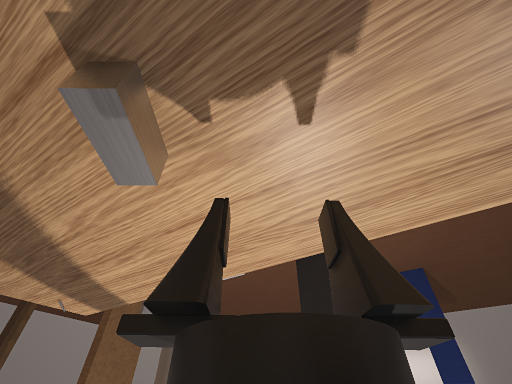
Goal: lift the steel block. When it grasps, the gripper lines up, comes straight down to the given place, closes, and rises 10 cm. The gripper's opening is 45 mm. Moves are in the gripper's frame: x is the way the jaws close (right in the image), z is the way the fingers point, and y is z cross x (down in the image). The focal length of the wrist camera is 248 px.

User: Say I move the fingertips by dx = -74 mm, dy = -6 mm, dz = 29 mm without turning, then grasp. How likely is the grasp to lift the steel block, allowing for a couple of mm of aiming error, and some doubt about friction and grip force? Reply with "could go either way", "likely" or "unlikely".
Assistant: likely

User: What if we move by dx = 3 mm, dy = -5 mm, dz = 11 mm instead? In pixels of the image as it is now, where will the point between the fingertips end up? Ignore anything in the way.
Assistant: (281, 186)

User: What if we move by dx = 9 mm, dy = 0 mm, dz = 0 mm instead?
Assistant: (295, 209)

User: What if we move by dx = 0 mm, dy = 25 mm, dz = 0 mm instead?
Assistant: (272, 235)

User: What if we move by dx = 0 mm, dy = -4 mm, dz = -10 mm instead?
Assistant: (277, 222)
